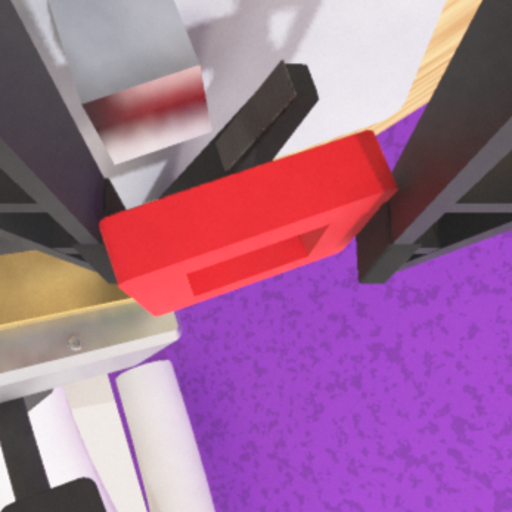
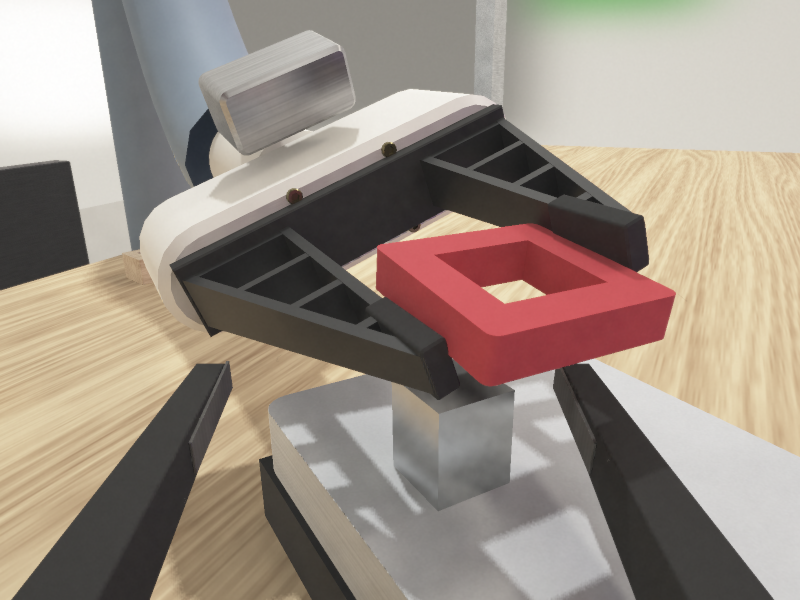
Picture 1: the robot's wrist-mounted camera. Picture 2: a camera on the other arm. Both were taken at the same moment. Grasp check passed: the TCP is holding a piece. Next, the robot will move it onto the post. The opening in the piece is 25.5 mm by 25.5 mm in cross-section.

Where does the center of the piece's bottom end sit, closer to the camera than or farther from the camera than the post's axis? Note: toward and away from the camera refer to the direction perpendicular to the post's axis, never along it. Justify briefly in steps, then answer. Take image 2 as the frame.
Image 2: leading end at (511, 311), post at (451, 383)
Image 1: leading end at (236, 214), post at (153, 119)
Let g be the gap along the axis, d the offset away from image 2's camera, and s the offset to the right in image 2
s ≈ 12.7 mm
In image 2 it looks 15.7 mm out along the axis: 0.89 g + 0.46 d - 0.02 s = 15.7
In image 1 it looks 21.2 mm out along the axis: 0.83 g - 0.45 d + 0.34 s = 21.2
Solving: g = 19.1 mm, d = -2.3 mm
So: Closer

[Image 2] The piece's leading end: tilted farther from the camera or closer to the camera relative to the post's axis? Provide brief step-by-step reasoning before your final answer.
If it were straight, the piece would be seen about 69° from end-on
It's seen about 64° from end-on
Its tail end leans 69 - 64 = 5° closer to the camera, so its leading end points farther from the camera
So: Farther

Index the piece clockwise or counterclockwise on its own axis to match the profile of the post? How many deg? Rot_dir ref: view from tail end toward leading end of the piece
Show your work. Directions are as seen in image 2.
Across its leading end, its midline runs from (420, 331) to (589, 294)
Matched to the post, that would run from (422, 332) to (587, 293)
So it's rolled about 2° clockwise
So: Counterclockwise, 2 degrees

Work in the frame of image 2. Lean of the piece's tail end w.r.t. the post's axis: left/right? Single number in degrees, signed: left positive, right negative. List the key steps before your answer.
Leading end at (511, 311)
10 mm back along its center line: (517, 268)
If it were straight, that would be at (513, 267)
The difference has a component of 3.7 px right
At about 4.86 px/mm, that's 3.7 / 4.86 = 0.8 mm
Its tail end leans asin(0.8 / 10) = 5° that way, so its leading end points left
So: -5

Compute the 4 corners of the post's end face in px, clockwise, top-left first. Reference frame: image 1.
(81, 104), (200, 64), (212, 131), (115, 164)

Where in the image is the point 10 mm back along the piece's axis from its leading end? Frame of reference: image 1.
(254, 263)

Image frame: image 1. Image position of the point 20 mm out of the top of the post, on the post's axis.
(187, 214)

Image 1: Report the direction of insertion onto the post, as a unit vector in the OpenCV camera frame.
[-0.34, -0.90, 0.28]

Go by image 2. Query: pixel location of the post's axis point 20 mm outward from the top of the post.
(452, 302)

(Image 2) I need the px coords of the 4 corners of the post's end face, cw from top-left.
(391, 376), (462, 357), (514, 390), (438, 413)

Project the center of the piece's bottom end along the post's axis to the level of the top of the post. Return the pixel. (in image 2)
(507, 390)

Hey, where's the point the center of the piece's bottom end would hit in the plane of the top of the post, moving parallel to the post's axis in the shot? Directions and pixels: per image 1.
(204, 132)

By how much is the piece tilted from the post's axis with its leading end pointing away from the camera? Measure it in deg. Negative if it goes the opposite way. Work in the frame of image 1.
-7

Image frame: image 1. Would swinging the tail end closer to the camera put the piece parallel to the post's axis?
Yes
